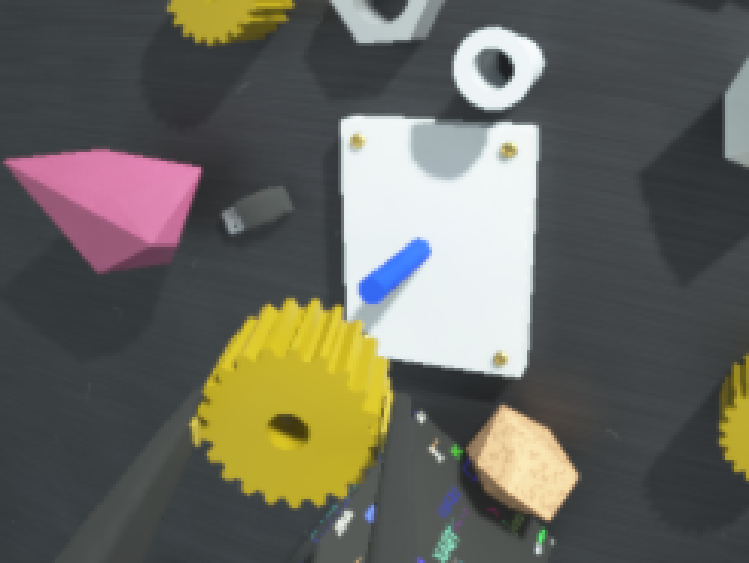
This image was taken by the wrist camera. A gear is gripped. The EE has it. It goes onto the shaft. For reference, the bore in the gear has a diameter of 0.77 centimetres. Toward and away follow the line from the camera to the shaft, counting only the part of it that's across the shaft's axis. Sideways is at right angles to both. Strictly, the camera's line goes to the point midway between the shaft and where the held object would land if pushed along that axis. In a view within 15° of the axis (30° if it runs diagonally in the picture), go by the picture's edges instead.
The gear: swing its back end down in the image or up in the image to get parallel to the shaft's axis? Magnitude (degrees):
Up, 13 degrees
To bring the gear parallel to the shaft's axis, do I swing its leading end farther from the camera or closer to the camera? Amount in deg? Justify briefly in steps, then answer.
Leading end at (307, 375)
20 mm back along its center line: (289, 427)
If it were straight, that would be at (256, 422)
The difference has a component of 17.2 px closer to the camera
At about 4.13 px/mm, that's 17.2 / 4.13 = 4.2 mm
Its back end leans asin(4.2 / 20) = 12° that way, so its leading end points farther from the camera
Answer: Closer, 12 degrees
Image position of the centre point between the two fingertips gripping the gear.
(300, 398)
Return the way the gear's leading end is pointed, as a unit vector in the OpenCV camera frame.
[0.01, -0.43, 0.90]
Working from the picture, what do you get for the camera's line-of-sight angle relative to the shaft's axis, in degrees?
31 degrees
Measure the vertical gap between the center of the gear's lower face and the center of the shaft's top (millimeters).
45.0 mm
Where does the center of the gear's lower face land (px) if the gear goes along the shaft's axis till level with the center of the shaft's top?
(391, 299)
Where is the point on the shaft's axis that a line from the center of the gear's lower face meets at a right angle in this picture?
(282, 365)
